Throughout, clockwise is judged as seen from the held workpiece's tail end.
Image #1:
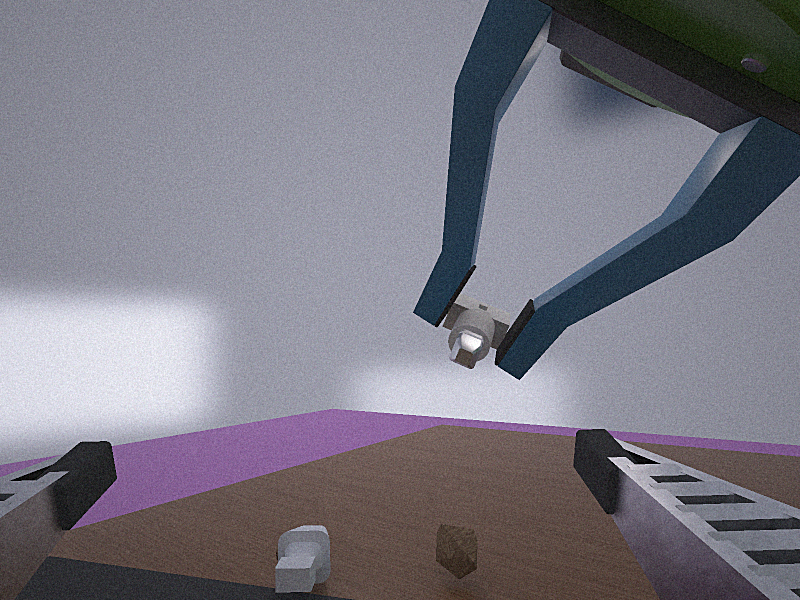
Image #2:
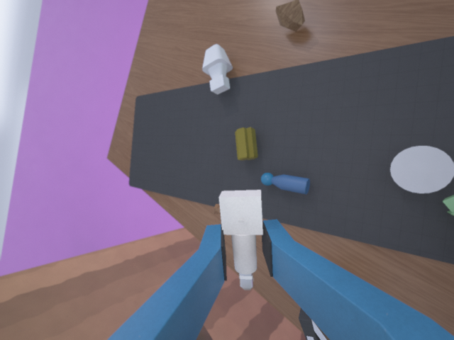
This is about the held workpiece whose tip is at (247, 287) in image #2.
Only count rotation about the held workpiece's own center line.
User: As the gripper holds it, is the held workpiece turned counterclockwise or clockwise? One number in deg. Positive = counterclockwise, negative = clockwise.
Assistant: -9.8
